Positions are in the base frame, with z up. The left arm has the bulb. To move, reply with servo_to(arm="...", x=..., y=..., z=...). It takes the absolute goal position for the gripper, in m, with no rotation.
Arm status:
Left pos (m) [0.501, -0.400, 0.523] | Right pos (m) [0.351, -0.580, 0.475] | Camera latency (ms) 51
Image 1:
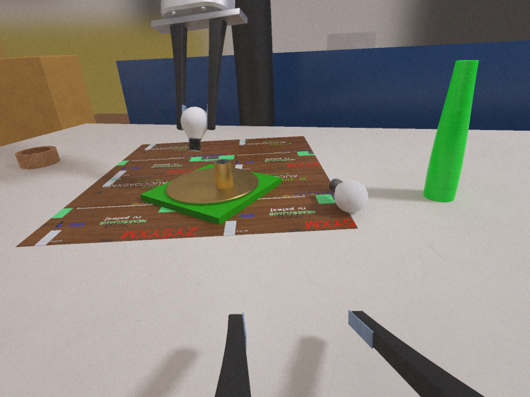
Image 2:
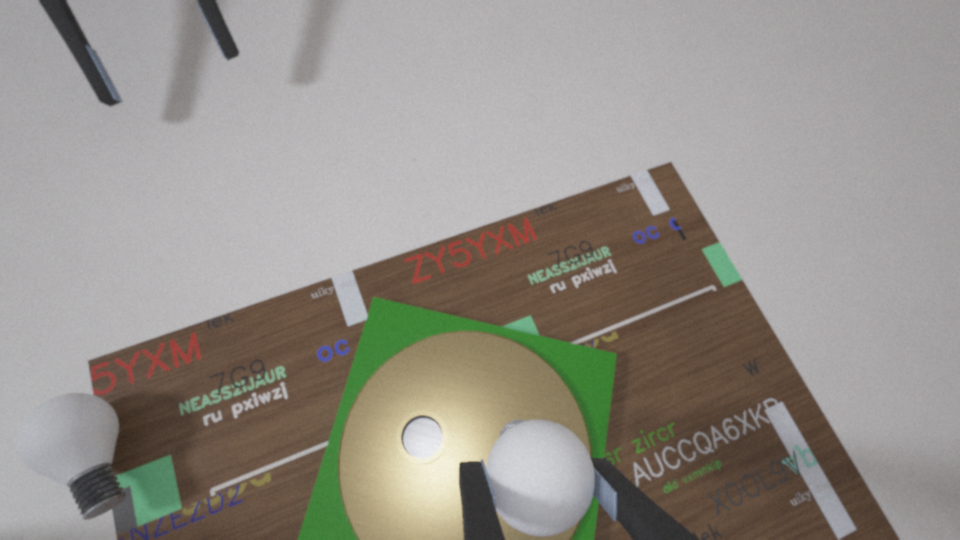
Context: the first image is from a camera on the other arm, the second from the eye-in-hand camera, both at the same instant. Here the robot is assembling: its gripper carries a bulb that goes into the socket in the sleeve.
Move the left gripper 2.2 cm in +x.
servo_to(arm="left", x=0.523, y=-0.400, z=0.523)
